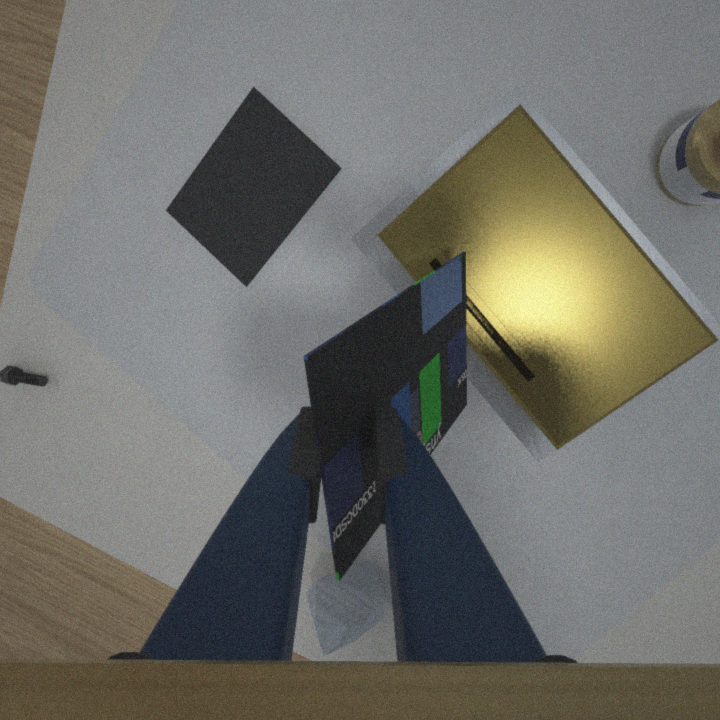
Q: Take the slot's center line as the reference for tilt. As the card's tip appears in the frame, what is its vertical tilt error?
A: Tip tilted up
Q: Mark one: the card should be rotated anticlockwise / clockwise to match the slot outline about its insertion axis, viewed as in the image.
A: anticlockwise
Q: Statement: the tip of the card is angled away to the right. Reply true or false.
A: true
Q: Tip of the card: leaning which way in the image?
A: Right
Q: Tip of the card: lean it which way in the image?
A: Left
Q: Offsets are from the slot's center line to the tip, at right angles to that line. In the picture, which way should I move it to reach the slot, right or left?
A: right
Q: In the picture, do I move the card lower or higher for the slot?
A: Move it higher in the picture.
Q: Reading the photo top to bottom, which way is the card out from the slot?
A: Toward the bottom
